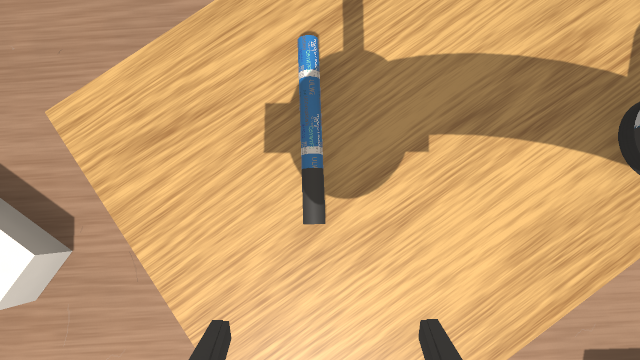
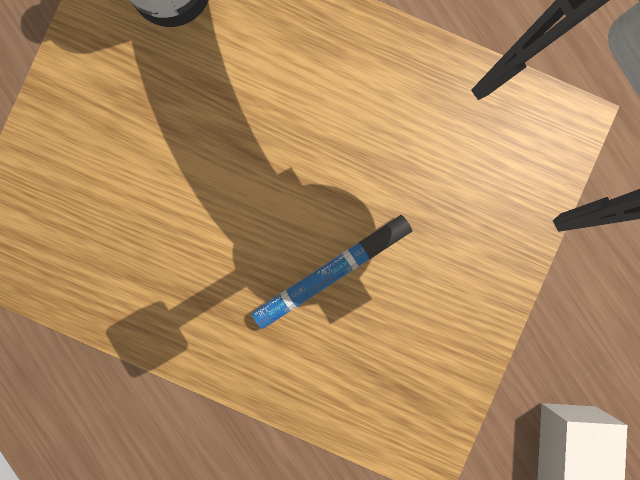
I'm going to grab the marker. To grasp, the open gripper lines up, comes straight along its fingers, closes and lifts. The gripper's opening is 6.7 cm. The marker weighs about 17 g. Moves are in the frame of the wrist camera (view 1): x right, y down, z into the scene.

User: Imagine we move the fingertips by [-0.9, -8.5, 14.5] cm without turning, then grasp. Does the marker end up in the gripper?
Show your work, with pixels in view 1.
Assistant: Open fingertips: [264, 136] and [354, 135]
Their height above the table: 0.8 cm
Way in: clear.
The fingers overlap it by 1.1 cm from their tips.
Width at the pads: 1.5 cm
Once gripped, the pads press on it head-on.
Weight: about 17 g
Center of mass: [311, 130]
The pads can hold that.
Answer: Yes.
